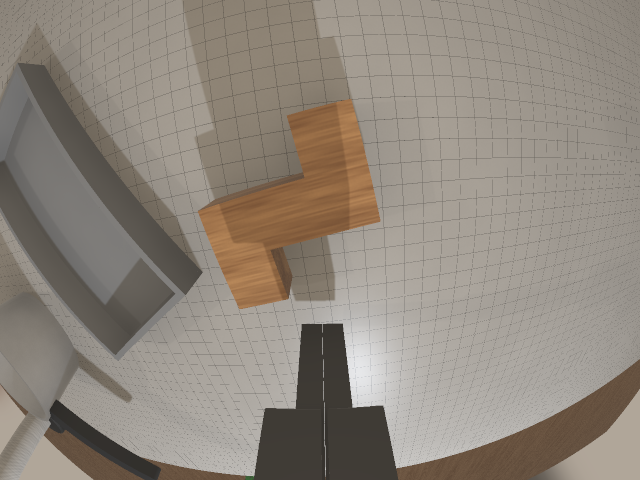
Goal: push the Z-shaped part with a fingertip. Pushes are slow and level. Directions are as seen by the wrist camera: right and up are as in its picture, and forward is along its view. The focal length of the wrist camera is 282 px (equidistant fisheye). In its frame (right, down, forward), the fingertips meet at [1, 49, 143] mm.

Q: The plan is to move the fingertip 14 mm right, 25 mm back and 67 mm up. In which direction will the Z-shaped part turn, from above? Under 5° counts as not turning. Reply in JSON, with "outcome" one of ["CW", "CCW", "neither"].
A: {"outcome": "CCW"}
